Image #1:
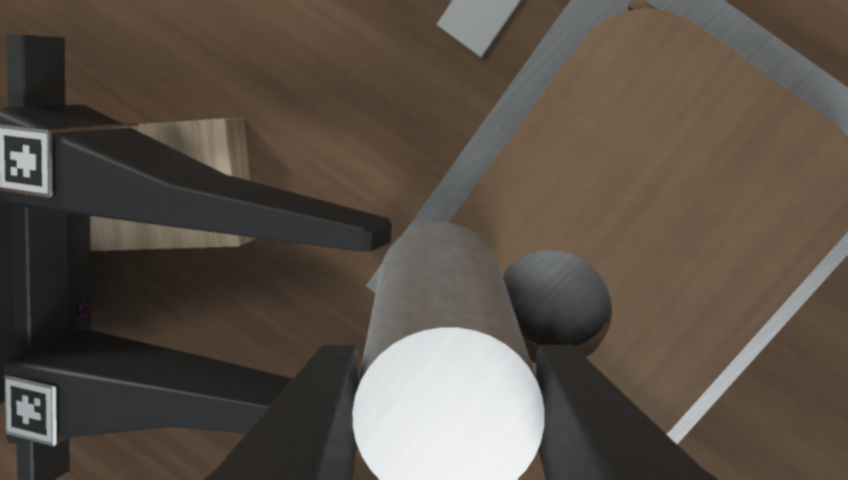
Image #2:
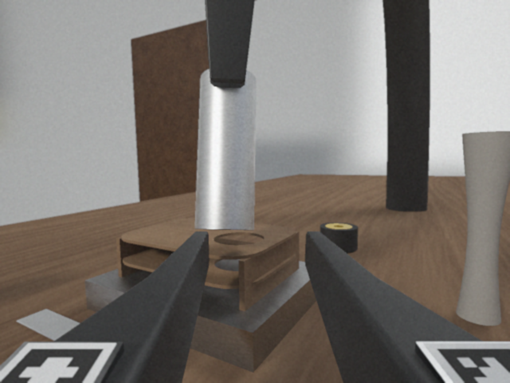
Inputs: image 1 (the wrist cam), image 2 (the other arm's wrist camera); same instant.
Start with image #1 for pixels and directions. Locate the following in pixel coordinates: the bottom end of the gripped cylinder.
[440, 282]
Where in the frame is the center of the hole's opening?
[551, 309]
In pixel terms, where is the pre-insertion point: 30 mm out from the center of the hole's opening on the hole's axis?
[537, 344]
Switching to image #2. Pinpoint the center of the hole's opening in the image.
[238, 238]
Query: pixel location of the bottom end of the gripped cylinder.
[224, 229]
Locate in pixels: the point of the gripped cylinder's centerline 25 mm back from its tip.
[225, 178]
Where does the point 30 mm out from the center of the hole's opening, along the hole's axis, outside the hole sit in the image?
[237, 185]
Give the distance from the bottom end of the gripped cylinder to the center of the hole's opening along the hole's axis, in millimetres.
11.0 mm
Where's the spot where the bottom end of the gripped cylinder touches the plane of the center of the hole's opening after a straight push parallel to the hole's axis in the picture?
[225, 251]
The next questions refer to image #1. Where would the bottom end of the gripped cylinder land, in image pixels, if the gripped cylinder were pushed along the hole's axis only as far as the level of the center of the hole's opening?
[449, 272]
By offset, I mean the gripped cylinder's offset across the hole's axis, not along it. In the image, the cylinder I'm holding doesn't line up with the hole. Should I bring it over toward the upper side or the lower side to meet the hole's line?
lower
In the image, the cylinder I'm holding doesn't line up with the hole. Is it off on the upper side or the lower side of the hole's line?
upper
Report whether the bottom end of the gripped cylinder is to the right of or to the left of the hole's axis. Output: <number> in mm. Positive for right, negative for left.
-24.9
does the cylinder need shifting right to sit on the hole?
yes
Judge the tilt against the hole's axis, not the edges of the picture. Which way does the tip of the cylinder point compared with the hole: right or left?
Left
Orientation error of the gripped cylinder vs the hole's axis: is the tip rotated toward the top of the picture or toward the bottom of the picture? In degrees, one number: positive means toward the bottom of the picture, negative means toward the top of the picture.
-3
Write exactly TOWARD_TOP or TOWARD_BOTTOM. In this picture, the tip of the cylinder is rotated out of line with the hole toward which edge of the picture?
TOWARD_TOP
